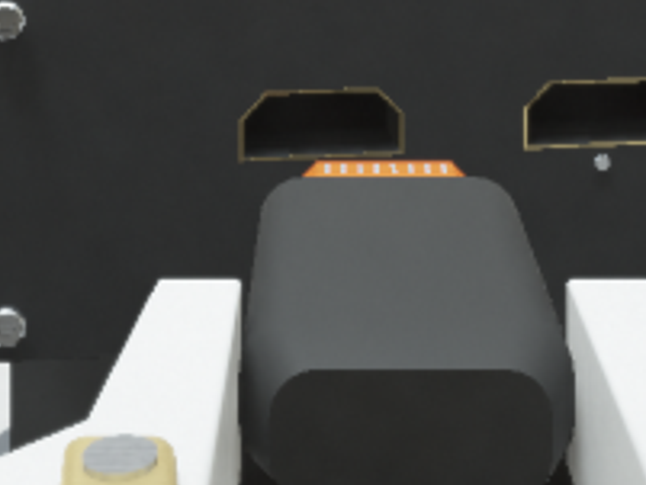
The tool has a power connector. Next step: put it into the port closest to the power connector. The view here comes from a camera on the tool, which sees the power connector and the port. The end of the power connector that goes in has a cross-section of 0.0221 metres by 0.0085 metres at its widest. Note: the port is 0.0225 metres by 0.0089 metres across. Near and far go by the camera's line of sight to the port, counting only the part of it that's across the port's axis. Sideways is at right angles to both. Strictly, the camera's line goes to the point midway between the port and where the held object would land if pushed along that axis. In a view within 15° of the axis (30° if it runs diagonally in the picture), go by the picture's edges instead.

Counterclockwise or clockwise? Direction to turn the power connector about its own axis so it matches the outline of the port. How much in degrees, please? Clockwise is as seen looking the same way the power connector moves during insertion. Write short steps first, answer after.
Across its leading end, its midline runs from [288, 199] to [480, 199]
Matched to the port, that would run from [288, 199] to [480, 199]
So it's rolled about 0°
Final answer: 0°
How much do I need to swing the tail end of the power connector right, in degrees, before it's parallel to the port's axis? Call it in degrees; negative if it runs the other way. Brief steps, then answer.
Leading end at [384, 199]
50 mm back along its center line: [409, 420]
If it were straight, that would be at [492, 426]
The difference has a component of 74.1 px left
At about 12.83 px/mm, that's 74.1 / 12.83 = 5.8 mm
Its tail end leans asin(5.8 / 50) = 7° that way, so its leading end points right
Final answer: 7
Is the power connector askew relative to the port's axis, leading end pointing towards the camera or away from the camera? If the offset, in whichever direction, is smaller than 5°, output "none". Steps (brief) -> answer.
If it were straight, the power connector would be seen about 22° from end-on
It's seen about 19° from end-on
Its tail end leans 22 - 19 = 3° towards the camera, so its leading end points away from the camera
Final answer: none
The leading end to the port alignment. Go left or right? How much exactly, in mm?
left, 3.3 mm
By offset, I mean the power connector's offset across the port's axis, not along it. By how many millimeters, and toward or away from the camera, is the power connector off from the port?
1.7 mm toward the camera.
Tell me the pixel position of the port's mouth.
[322, 123]
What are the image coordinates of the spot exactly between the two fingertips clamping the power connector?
[404, 374]
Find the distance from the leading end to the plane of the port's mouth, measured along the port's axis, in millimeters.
38.1 mm
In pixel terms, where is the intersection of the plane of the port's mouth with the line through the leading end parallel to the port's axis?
[338, 103]
